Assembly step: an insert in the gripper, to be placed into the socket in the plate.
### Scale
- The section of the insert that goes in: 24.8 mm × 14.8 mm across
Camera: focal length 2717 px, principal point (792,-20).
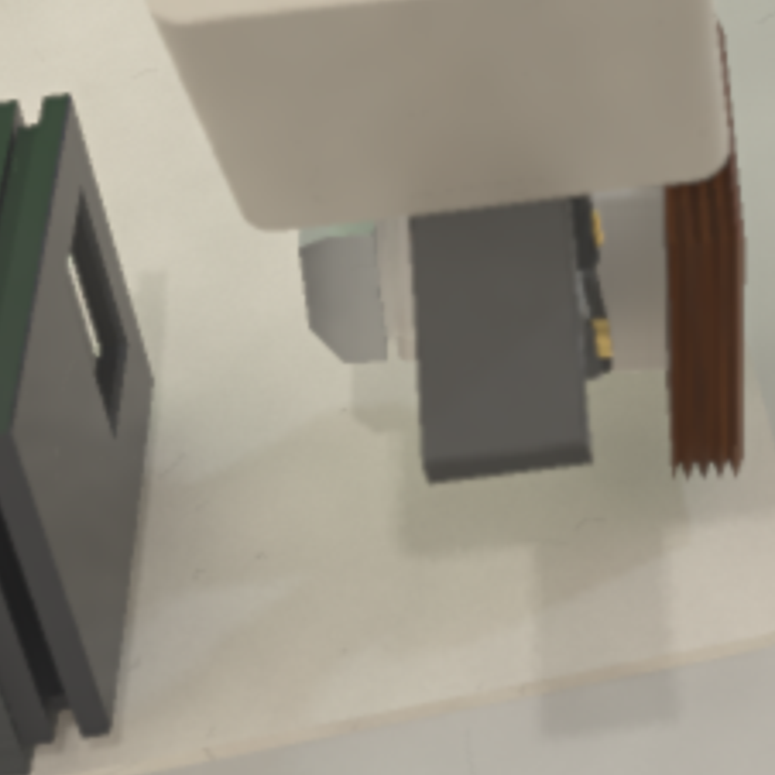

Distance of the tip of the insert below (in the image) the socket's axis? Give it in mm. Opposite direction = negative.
-3.1
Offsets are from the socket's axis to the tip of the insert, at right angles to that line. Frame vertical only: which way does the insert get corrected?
Toward the bottom
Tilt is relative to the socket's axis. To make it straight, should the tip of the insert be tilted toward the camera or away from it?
The tip should be tilted 2° away from the camera.
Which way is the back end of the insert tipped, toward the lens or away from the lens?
Away from the lens
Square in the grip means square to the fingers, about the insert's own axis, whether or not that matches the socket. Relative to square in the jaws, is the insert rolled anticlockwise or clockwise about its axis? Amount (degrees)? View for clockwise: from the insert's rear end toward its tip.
Clockwise, 19°
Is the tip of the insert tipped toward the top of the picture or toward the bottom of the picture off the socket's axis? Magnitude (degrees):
Up, 5°
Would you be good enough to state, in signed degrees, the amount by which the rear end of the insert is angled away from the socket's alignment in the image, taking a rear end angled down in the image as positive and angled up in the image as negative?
+5°
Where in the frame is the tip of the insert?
(305,264)
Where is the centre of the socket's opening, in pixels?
(98,313)
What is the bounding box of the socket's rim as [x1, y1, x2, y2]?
[67, 194, 126, 432]
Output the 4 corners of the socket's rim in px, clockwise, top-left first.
(82,194), (126,344), (114,432), (67,281)
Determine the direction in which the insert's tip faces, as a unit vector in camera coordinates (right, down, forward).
[-1.00, 0.04, -0.08]
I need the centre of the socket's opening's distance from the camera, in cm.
39.2 cm
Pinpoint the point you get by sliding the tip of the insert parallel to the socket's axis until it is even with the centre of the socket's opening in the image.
(91,292)
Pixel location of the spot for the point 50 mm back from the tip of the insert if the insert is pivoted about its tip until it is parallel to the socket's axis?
(664,218)
